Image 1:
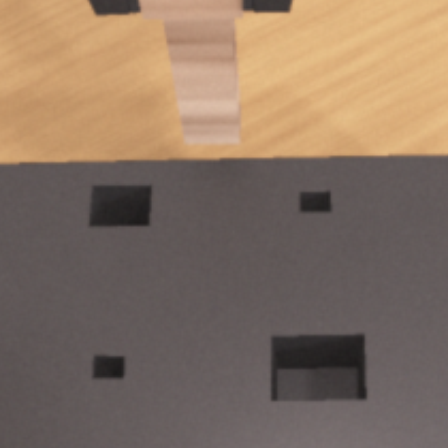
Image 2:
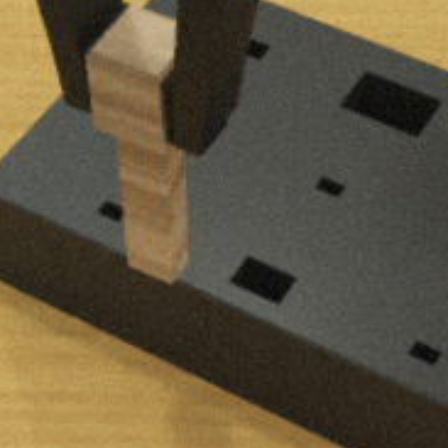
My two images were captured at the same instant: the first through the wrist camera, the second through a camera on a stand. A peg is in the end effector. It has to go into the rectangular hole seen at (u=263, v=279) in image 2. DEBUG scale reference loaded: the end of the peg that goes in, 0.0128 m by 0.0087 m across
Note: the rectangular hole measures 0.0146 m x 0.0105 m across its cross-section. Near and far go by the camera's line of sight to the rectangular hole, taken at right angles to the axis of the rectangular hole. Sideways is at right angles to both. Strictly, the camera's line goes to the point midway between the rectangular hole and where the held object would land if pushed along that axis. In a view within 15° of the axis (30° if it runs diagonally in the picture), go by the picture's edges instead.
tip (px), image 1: (213, 128)
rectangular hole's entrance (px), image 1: (120, 204)
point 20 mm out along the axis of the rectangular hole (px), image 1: (100, 168)
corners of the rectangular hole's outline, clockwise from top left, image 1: (92, 185), (151, 184), (148, 225), (88, 225)
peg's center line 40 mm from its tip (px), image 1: (200, 19)
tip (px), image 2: (158, 263)
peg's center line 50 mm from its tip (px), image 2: (149, 118)
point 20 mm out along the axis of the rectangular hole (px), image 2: (270, 226)
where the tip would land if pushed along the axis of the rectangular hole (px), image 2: (157, 283)
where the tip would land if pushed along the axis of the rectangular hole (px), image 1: (216, 144)
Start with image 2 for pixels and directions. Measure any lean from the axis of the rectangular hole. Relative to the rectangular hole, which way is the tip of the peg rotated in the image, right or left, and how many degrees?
Right, 4 degrees
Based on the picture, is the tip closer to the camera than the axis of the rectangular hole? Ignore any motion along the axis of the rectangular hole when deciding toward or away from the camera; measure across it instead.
yes
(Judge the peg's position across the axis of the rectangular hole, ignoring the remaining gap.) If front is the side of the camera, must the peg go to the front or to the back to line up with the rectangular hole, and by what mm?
To the back, 4.3 mm.
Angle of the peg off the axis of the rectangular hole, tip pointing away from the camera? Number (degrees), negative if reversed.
2
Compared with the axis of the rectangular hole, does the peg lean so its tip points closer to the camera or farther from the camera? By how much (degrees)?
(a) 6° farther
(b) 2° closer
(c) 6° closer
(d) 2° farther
d
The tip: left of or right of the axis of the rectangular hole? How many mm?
left, 27.3 mm
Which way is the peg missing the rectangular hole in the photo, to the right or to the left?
It's missing it to the left.
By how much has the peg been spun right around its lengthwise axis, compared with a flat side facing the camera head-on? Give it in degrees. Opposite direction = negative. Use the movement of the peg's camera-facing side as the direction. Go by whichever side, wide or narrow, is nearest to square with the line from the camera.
-33
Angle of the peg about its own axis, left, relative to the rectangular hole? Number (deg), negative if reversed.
0
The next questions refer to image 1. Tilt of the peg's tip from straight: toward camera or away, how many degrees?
Toward, 2°
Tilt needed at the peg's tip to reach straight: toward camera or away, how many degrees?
Away, 2°
